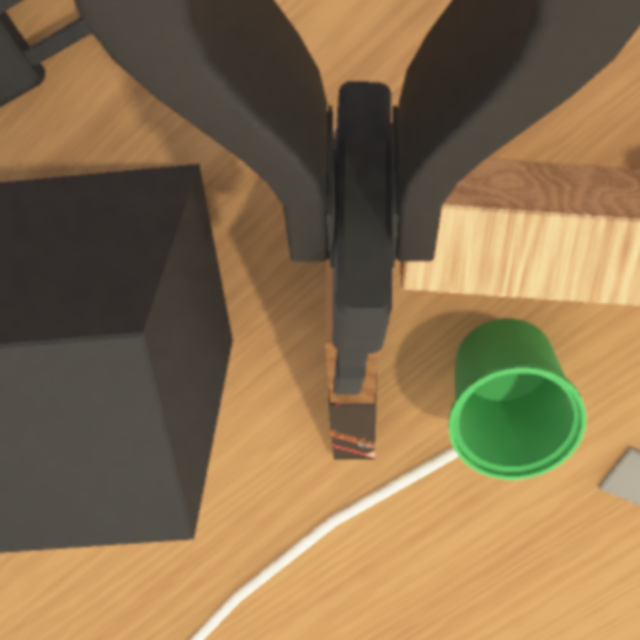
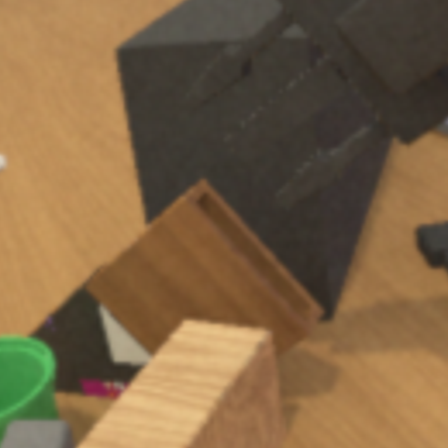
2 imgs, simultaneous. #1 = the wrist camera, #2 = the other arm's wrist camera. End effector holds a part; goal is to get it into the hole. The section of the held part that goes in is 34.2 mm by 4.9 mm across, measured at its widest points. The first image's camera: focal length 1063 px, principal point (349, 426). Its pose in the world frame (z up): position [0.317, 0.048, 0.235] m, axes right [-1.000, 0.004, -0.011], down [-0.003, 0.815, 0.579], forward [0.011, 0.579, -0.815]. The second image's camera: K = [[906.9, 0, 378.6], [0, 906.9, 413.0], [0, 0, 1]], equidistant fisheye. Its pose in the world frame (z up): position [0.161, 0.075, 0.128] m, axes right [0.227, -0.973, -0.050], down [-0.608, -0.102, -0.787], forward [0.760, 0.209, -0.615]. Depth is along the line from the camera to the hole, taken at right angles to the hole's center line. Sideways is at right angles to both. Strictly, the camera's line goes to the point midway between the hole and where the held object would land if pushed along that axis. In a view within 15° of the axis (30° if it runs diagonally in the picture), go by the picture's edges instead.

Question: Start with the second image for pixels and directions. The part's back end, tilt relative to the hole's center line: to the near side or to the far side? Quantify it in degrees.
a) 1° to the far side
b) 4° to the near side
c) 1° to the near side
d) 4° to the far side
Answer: b
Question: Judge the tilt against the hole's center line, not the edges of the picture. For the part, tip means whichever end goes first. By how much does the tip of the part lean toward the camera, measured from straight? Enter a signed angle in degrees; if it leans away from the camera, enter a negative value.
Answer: -4°
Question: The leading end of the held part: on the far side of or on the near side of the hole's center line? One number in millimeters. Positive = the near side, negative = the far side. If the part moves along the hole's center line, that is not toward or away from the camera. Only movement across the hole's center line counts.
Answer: +1.8
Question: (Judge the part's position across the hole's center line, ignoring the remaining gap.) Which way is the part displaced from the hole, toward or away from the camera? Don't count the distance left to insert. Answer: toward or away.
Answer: toward
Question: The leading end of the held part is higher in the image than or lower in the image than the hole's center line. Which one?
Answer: Higher
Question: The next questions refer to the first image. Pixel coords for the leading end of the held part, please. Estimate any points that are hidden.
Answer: (347, 315)
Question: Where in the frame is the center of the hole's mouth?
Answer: (351, 252)
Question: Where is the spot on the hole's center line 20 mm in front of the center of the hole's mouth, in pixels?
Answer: (350, 203)
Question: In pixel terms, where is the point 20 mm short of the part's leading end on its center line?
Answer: (354, 268)
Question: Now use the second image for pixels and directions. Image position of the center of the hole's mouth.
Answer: (256, 256)
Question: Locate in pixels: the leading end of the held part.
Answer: (239, 149)
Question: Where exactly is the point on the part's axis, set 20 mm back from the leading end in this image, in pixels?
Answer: (307, 94)
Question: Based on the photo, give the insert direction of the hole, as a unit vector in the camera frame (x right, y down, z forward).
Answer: [-0.74, 0.40, 0.54]
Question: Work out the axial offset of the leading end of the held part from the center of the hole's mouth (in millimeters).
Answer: 14.2
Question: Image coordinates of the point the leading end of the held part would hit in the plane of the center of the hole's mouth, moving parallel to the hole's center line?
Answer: (194, 187)
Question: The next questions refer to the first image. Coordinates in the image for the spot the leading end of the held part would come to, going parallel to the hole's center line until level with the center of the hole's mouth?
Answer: (348, 344)
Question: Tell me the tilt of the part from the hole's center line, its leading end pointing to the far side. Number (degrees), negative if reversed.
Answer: 0
